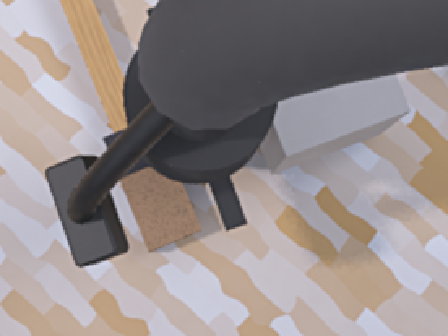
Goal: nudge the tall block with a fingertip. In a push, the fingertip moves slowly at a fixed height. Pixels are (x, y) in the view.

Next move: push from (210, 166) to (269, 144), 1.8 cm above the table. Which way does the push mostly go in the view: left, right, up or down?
right

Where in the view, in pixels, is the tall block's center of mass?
(326, 118)

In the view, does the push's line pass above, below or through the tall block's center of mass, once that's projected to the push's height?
Through it

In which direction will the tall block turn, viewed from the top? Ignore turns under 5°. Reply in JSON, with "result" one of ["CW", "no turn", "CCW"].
{"result": "no turn"}
